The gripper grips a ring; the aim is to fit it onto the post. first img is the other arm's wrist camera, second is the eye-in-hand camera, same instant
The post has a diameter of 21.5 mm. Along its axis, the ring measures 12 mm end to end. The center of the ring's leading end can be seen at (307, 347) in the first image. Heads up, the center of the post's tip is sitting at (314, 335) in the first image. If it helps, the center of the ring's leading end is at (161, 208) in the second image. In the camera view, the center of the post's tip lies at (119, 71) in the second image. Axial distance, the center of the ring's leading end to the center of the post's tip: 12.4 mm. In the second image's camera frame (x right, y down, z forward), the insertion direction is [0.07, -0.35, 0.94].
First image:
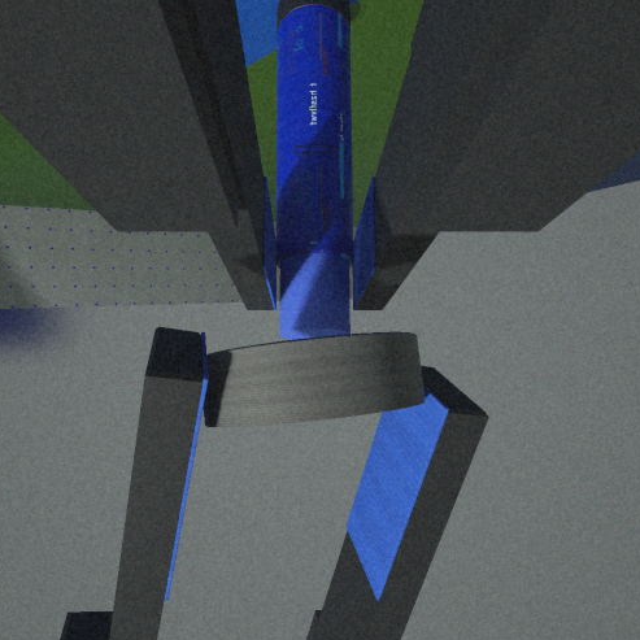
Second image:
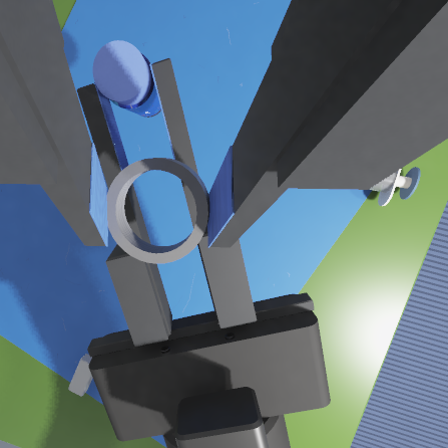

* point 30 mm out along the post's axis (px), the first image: (315, 435)
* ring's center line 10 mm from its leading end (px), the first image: (313, 401)
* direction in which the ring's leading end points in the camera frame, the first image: [-0.11, -0.99, 0.07]
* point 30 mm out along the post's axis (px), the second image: (103, 56)
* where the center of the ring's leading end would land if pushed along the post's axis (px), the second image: (163, 203)
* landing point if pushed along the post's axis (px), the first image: (307, 283)
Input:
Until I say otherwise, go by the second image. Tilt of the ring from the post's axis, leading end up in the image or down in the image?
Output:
down
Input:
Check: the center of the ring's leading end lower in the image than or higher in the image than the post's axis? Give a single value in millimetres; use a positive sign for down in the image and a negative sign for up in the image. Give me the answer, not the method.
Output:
+52
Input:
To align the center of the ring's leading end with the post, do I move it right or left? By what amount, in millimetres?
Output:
left, 18 mm
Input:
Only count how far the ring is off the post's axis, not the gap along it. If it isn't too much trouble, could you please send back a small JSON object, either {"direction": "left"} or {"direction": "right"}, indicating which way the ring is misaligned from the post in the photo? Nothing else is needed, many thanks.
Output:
{"direction": "right"}
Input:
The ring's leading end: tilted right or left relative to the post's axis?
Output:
right
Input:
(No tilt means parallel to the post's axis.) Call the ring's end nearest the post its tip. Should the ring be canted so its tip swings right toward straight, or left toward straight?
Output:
Left
